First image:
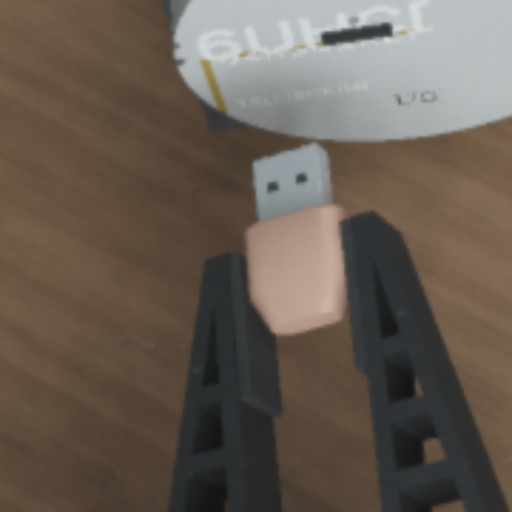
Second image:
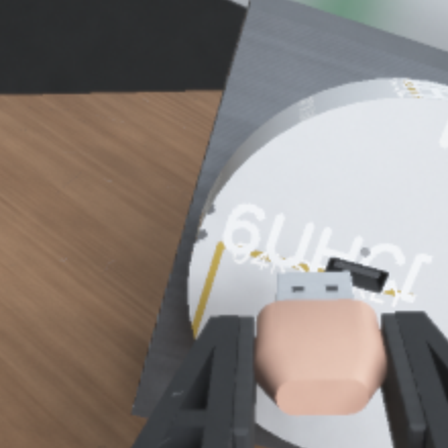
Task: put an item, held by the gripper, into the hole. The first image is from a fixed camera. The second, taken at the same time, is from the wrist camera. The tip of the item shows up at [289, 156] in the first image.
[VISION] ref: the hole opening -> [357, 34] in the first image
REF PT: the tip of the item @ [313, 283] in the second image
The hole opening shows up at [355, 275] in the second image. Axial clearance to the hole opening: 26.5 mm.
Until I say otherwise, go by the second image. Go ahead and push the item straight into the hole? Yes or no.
No. Turn the item 19° clockwise, as seen from its back end. Move the item 7.8 mm right and 14.0 mm away from the camera. Then guide it straight in.
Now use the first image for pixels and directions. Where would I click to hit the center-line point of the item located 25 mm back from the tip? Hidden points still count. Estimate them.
[303, 294]
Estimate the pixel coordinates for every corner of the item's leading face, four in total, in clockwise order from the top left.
[252, 161], [316, 142], [327, 151], [264, 170]
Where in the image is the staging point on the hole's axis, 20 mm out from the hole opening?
[369, 133]
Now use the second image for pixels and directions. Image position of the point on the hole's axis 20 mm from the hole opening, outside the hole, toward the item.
[367, 327]
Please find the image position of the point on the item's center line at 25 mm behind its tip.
[320, 374]
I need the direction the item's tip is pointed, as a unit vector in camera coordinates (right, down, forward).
[-0.01, -0.41, 0.91]
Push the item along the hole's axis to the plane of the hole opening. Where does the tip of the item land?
[306, 218]
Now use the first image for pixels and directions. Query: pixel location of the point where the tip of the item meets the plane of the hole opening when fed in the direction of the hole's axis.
[276, 20]
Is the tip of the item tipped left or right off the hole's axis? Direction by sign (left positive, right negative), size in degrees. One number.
0
